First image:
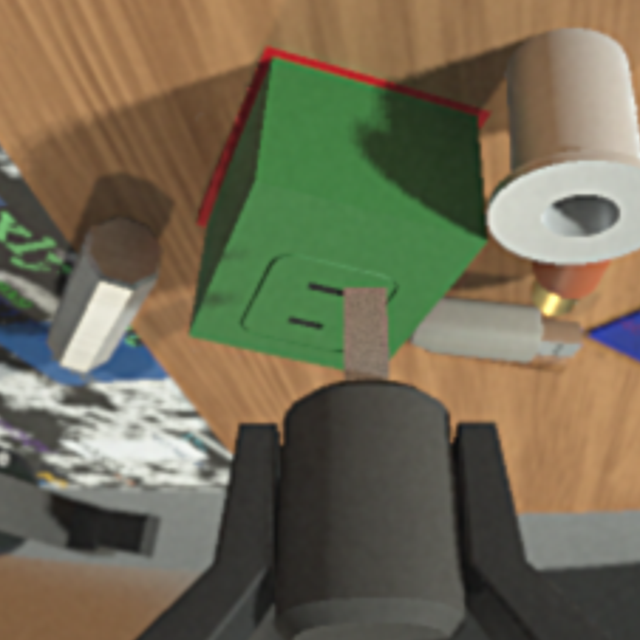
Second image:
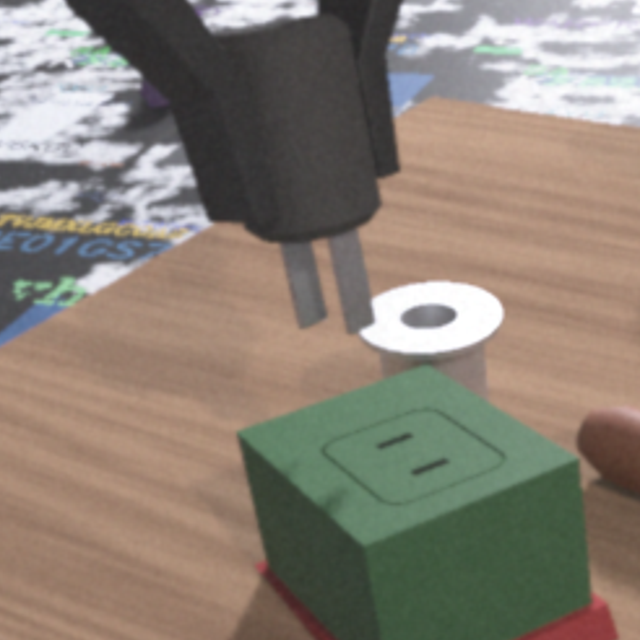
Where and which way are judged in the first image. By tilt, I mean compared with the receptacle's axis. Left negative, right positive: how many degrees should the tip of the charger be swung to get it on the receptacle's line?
2°
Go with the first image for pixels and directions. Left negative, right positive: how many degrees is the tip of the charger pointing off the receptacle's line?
-2°
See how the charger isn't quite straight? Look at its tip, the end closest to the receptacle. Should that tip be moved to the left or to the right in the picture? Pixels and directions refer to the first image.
Right
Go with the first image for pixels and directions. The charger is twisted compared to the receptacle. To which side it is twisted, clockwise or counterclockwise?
Counterclockwise
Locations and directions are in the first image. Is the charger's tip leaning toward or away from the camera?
It's leaning away from the camera.
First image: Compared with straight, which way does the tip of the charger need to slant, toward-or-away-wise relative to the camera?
Toward the camera
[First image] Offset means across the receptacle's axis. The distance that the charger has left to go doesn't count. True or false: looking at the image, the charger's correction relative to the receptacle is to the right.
False
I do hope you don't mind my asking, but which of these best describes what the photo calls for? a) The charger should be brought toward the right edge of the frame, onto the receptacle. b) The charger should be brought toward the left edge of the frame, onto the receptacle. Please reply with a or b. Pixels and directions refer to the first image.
b
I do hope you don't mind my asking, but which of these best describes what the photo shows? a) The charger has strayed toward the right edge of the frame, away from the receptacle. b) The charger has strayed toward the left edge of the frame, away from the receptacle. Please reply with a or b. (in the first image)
a
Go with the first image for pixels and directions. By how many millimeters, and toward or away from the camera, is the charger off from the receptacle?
23.4 mm toward the camera.
